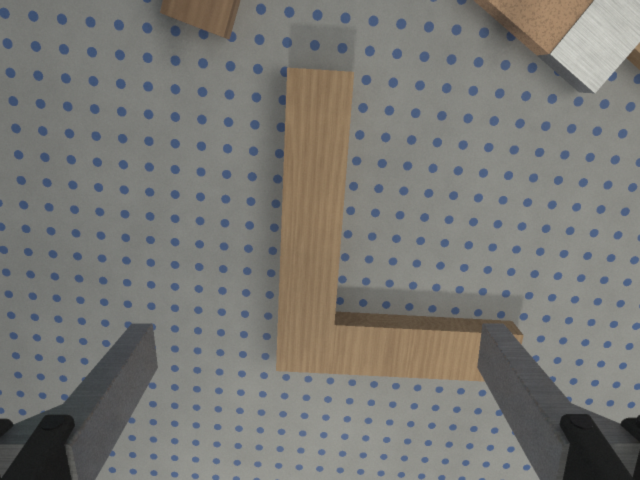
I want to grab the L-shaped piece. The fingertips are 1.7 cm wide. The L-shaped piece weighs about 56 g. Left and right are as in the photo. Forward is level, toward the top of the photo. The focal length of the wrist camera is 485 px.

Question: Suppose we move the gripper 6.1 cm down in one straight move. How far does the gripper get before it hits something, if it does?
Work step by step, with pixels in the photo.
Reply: Path of the gripper's tip: [317, 346] to [317, 274]
Height above the table: 8.3 cm to 2.1 cm
Nothing is in the way.
Answer: All the way

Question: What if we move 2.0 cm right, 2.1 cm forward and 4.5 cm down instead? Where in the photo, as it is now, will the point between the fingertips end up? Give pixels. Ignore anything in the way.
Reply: [366, 242]

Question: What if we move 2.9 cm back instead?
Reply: [317, 418]

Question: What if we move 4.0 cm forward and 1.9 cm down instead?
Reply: [317, 214]
